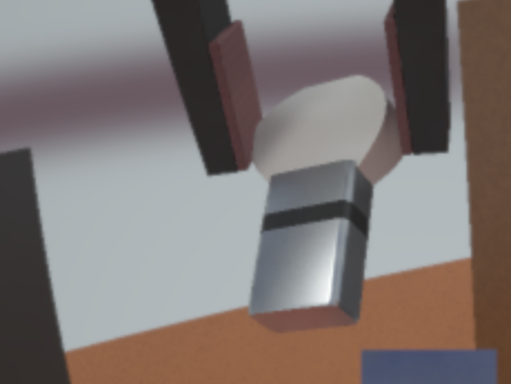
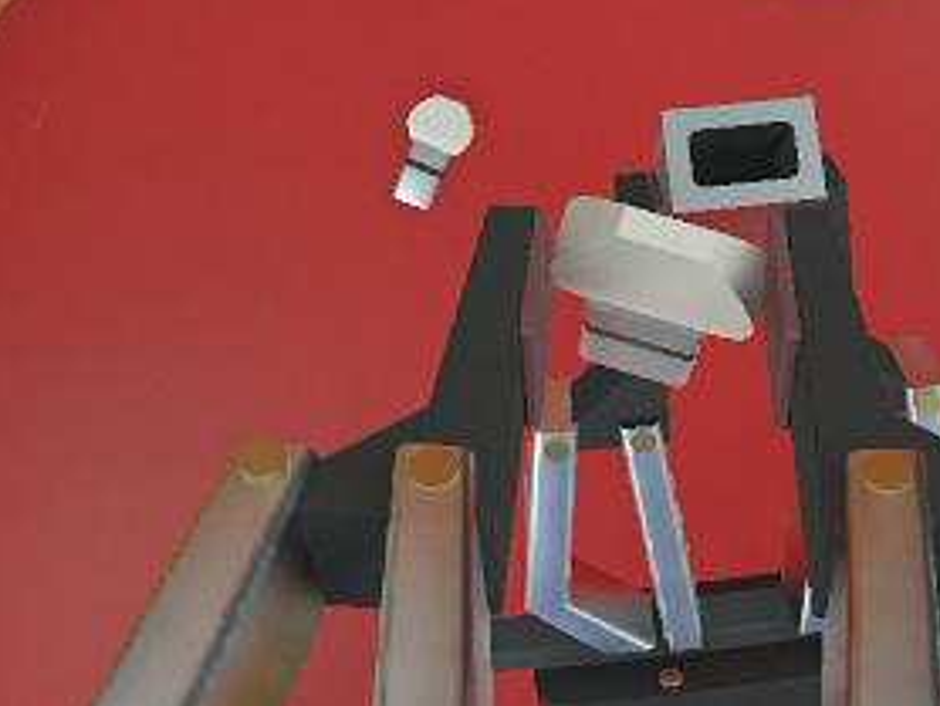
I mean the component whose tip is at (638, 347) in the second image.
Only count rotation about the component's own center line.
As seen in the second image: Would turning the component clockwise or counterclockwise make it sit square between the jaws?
Counterclockwise

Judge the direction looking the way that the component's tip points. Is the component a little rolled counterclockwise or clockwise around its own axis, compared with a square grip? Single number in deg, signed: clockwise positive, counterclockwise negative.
16

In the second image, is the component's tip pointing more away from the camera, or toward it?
Away

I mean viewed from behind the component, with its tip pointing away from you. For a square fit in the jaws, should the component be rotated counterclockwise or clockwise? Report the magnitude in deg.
Counterclockwise, 16°

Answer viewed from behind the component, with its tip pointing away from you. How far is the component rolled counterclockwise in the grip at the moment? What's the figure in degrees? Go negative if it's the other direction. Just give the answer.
-16
